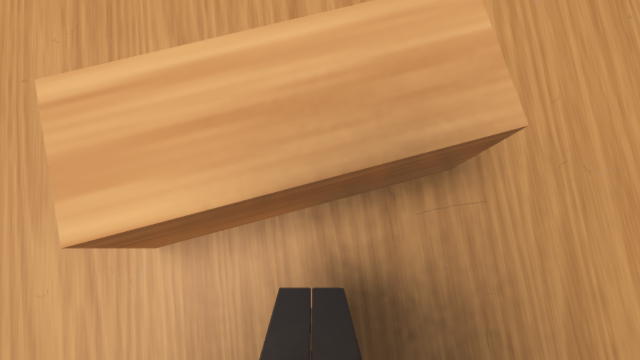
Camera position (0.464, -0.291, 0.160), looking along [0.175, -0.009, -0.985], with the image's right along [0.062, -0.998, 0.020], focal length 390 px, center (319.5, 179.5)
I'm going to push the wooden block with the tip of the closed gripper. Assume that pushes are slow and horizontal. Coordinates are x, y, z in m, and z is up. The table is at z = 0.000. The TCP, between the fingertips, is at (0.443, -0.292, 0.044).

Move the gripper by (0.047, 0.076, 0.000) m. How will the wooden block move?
It slides, and turns clockwise by about 25° (seen from above).

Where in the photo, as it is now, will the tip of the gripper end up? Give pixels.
(71, 144)

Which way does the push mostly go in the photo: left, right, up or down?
left

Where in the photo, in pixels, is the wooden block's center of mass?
(288, 134)
